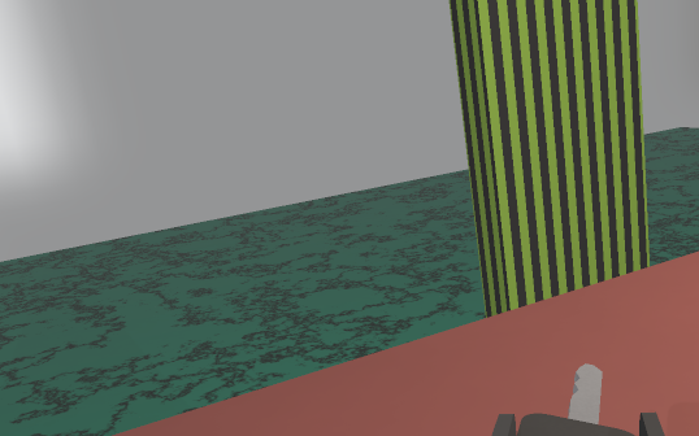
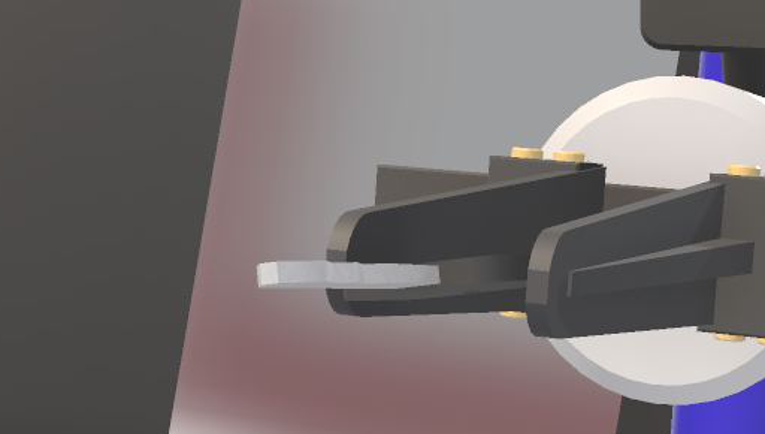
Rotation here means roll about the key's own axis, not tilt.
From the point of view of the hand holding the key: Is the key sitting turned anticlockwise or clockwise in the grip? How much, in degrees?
clockwise, 12°

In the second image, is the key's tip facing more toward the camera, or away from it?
toward

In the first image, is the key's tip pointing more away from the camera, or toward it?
away
